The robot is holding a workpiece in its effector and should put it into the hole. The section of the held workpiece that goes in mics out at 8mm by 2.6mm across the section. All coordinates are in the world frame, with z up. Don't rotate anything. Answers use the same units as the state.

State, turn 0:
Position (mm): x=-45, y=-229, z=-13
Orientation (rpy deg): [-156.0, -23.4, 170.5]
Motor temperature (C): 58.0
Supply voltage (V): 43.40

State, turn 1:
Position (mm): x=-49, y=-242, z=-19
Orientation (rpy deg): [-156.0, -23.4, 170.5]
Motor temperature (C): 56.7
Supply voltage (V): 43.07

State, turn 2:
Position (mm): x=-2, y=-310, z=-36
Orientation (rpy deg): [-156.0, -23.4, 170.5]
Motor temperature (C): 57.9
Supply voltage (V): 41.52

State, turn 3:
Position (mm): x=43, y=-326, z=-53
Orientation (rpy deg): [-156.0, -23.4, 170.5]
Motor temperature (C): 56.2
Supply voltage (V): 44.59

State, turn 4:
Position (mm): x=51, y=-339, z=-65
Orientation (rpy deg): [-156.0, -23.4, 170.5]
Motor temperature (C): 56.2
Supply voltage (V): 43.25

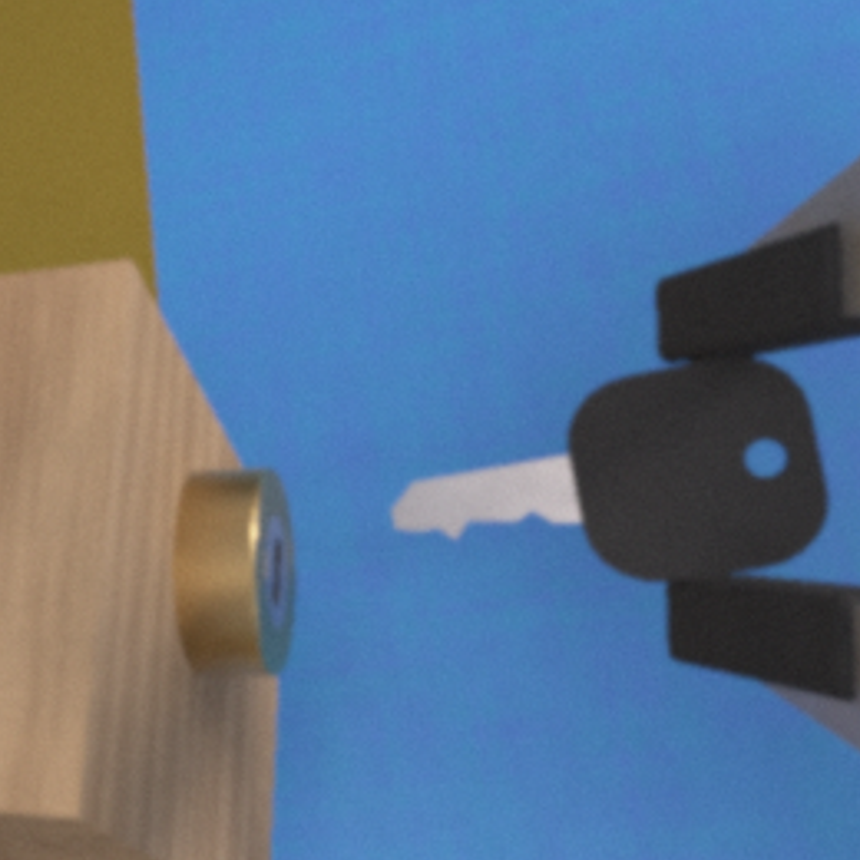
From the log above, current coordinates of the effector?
x=51, y=-339, z=-65
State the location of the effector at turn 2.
x=-2, y=-310, z=-36
